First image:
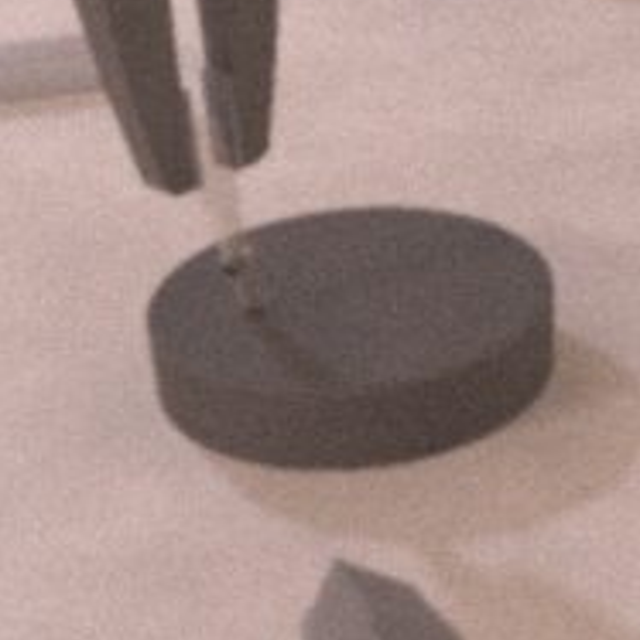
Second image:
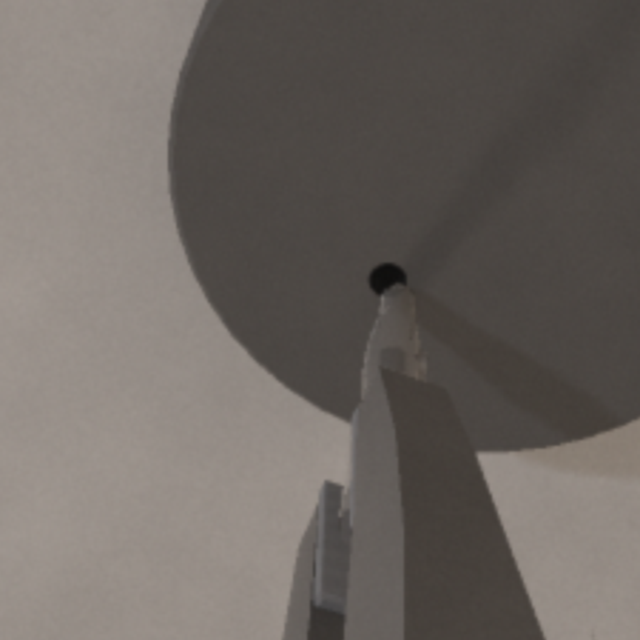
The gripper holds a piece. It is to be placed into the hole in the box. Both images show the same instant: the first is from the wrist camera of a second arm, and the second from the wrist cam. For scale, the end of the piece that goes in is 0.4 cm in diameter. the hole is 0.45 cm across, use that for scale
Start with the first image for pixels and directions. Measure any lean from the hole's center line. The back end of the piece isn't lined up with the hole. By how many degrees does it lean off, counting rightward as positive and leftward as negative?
-7.2°
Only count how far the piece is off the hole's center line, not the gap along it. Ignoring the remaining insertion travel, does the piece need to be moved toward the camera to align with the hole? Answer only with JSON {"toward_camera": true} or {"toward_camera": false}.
{"toward_camera": false}
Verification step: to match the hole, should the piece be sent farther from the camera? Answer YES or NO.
YES
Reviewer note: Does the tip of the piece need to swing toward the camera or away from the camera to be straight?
The tip needs to swing 2.8° toward the camera.
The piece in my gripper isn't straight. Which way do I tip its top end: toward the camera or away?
Away from the camera.
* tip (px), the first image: (254, 316)
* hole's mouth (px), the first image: (252, 312)
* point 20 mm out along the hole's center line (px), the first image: (239, 211)
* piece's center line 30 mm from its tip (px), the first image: (212, 168)
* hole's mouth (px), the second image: (388, 280)
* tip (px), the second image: (399, 294)
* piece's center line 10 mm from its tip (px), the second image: (393, 345)
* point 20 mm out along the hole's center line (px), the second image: (390, 370)
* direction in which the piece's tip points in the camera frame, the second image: [0.08, -0.46, 0.89]
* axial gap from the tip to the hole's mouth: 0 mm
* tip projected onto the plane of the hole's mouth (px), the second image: (399, 292)
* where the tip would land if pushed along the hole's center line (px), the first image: (254, 317)
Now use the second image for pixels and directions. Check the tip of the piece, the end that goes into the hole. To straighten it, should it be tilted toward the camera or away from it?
Away from it
